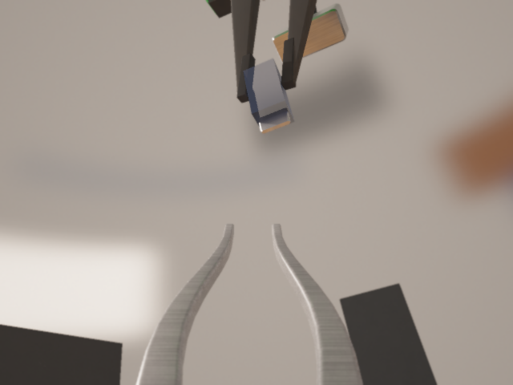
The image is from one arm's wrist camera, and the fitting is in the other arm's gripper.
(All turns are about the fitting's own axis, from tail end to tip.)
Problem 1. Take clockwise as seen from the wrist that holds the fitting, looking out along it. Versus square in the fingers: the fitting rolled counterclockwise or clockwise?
Counterclockwise
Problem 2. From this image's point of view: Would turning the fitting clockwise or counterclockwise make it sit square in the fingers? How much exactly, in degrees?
8 deg counterclockwise
